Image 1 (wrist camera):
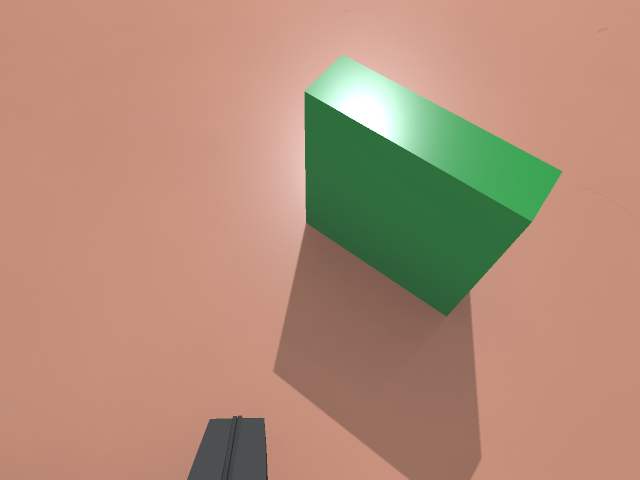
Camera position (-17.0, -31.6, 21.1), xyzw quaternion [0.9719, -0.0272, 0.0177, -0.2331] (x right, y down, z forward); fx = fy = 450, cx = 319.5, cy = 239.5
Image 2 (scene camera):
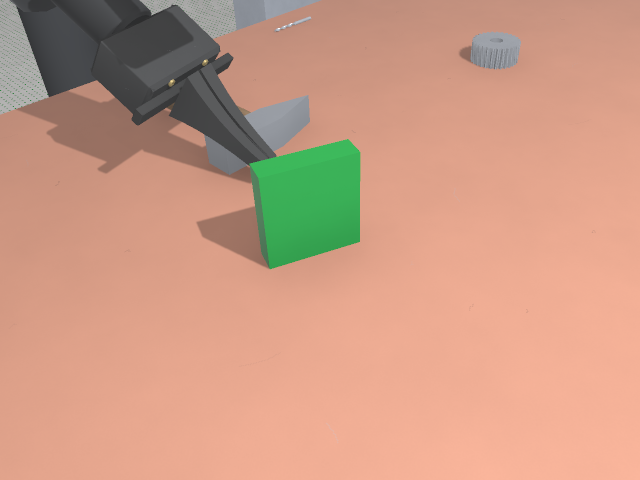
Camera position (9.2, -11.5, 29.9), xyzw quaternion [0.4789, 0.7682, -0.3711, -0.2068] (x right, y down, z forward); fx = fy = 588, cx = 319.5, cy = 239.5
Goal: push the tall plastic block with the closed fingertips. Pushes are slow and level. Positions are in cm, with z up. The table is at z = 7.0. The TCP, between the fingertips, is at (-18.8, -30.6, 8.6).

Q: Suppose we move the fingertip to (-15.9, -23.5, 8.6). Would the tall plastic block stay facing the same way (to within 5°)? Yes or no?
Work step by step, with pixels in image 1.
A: The push goes from (239, 430) to (332, 191).
In image 1, it goes mostly up.
The center of mass is at (401, 203). Projected to the push's height, it's at (392, 229).
The push's line passes left of the center of mass.
Pushing up, left of the center of mass, turns it clockwise.
Answer: No

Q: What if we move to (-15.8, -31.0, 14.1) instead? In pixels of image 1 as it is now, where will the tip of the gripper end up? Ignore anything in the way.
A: (393, 416)

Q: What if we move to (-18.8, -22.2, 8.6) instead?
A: (244, 164)

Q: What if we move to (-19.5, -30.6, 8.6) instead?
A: (209, 432)

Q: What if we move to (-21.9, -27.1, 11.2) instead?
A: (91, 271)
